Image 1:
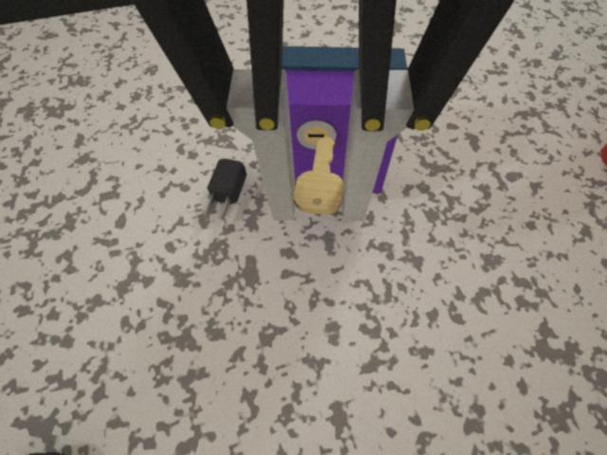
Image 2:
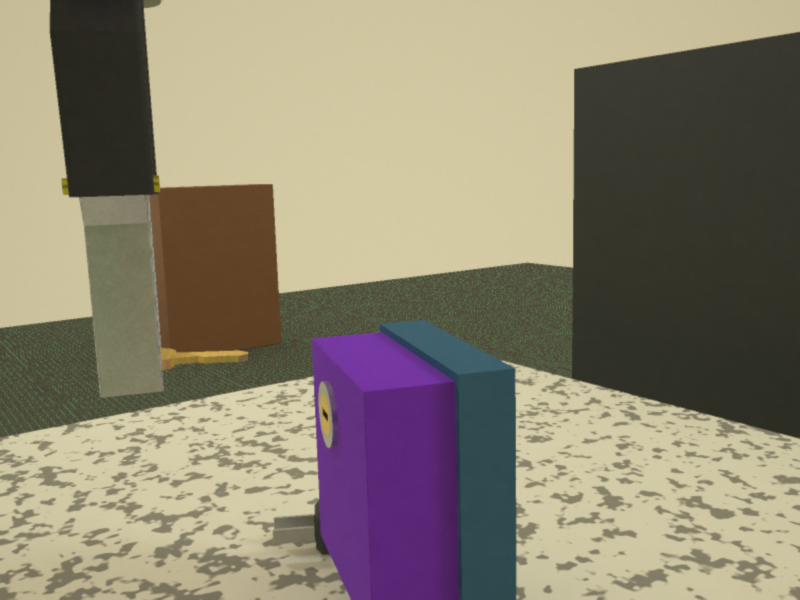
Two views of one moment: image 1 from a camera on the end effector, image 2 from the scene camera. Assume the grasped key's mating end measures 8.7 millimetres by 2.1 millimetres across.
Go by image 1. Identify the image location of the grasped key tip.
(327, 138)

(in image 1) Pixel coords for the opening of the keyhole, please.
(316, 135)

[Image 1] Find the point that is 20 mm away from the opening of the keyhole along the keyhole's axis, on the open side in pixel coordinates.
(316, 162)

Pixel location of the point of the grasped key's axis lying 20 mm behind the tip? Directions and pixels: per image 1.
(322, 169)

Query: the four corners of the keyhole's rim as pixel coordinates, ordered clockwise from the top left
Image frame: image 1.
(308, 133), (324, 134), (324, 137), (308, 137)

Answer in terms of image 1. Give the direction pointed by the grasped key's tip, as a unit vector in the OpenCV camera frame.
[0.14, -0.85, 0.51]

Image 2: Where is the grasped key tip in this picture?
(247, 356)

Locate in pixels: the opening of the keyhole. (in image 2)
(325, 414)

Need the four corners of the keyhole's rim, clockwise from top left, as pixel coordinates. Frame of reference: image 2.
(322, 406), (327, 414), (328, 422), (322, 414)

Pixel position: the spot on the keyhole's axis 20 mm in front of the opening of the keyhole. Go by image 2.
(268, 421)

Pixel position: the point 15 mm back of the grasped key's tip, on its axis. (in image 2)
(201, 357)

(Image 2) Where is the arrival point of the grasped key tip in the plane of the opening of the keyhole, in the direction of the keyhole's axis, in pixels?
(325, 348)

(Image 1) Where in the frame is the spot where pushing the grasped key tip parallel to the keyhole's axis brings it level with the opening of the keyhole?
(327, 102)

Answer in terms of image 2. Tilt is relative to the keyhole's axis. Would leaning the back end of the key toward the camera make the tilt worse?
No

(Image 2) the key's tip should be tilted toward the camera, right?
no

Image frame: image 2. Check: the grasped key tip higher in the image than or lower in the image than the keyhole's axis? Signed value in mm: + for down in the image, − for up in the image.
-22.5

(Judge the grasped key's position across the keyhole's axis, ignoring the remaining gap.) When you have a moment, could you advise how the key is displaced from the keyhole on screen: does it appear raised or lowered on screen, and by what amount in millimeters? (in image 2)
Raised, 22.5 mm

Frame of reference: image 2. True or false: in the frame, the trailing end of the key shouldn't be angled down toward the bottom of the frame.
False

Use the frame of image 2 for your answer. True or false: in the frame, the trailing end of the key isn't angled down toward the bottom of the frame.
True

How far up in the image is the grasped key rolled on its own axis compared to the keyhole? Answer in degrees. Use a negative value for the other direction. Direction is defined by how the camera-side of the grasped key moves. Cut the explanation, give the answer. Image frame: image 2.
1

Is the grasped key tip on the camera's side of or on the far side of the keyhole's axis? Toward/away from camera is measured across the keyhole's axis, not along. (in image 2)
Camera's side
